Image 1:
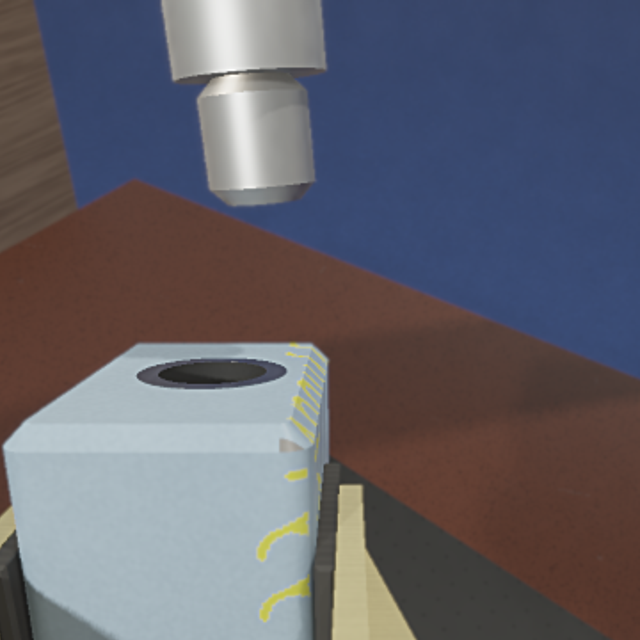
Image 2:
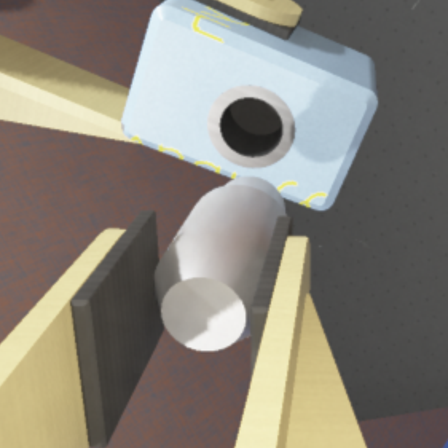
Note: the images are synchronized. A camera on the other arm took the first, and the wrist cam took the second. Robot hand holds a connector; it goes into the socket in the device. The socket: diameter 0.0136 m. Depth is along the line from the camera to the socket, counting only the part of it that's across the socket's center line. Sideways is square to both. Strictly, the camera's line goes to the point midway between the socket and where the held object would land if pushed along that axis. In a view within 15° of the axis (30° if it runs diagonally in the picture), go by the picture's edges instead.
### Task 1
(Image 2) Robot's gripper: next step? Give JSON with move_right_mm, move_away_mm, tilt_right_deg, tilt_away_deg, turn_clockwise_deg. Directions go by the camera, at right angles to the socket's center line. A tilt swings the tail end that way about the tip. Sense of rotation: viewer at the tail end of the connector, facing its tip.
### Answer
{"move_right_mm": -5.2, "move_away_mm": -7.0, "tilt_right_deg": 3, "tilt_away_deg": 4, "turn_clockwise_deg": 0}
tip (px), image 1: (264, 201)
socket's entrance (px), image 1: (213, 372)
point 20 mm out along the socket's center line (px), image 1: (202, 206)
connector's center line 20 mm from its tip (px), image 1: (243, 18)
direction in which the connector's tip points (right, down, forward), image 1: [0.07, 0.92, 0.39]
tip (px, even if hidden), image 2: (252, 204)
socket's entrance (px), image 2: (251, 127)
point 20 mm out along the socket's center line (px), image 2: (237, 164)
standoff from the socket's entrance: 20.4 mm
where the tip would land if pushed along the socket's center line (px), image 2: (264, 163)
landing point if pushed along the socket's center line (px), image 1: (270, 364)

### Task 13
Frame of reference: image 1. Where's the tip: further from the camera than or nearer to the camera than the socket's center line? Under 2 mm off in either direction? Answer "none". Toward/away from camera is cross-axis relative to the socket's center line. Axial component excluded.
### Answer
further

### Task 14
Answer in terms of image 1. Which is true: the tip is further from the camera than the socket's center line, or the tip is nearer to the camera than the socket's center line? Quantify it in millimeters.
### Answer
further, 4.4 mm
